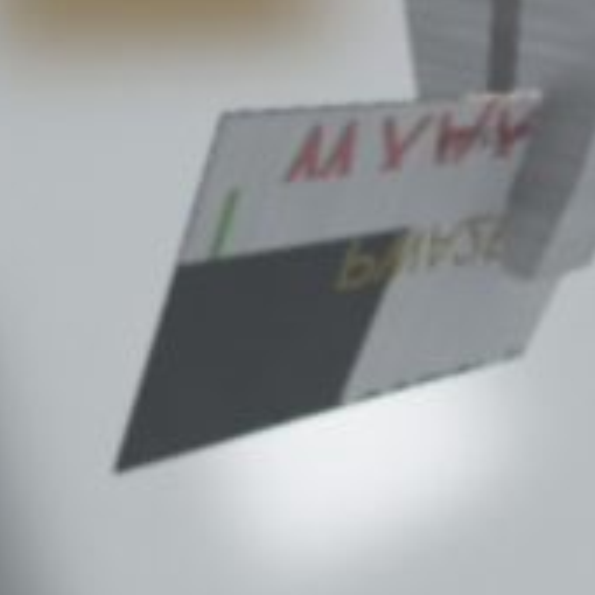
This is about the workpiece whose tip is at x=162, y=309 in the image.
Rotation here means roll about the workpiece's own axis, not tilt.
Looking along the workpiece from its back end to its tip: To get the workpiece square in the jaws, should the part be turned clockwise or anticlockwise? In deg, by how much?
clockwise, 19.0 degrees

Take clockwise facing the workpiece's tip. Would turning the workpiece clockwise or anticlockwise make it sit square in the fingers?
anticlockwise

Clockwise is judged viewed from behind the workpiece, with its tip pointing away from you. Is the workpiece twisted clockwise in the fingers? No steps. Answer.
no

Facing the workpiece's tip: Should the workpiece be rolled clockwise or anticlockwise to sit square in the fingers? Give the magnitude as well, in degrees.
anticlockwise, 19.0 degrees
